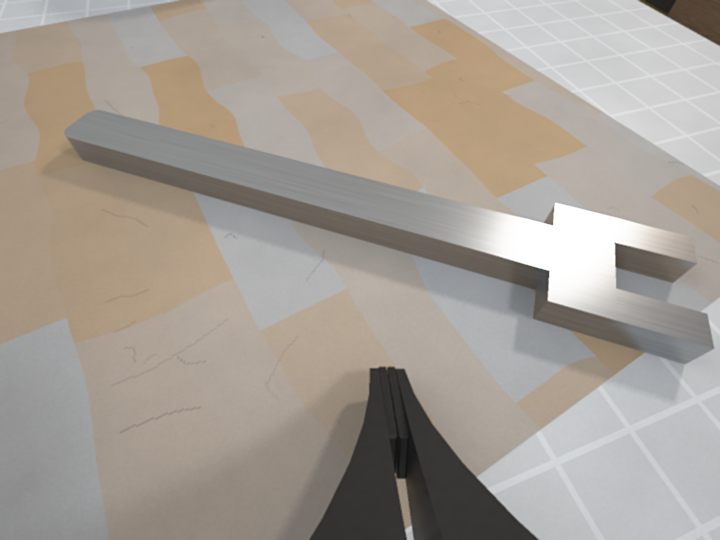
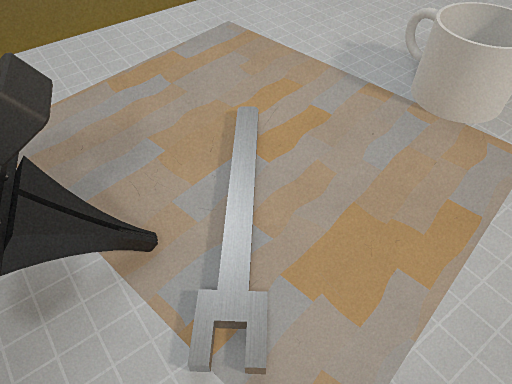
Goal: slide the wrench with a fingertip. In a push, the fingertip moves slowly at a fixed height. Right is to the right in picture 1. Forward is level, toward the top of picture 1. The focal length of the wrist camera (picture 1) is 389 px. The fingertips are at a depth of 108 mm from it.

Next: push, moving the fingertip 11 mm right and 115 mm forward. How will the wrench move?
It slides, and turns counterclockwise by about 30° (seen from above).

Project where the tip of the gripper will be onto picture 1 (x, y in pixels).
(400, 130)

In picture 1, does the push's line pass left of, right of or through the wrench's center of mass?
Right of it

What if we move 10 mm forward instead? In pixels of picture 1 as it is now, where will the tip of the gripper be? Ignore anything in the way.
(384, 349)

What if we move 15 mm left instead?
(333, 382)
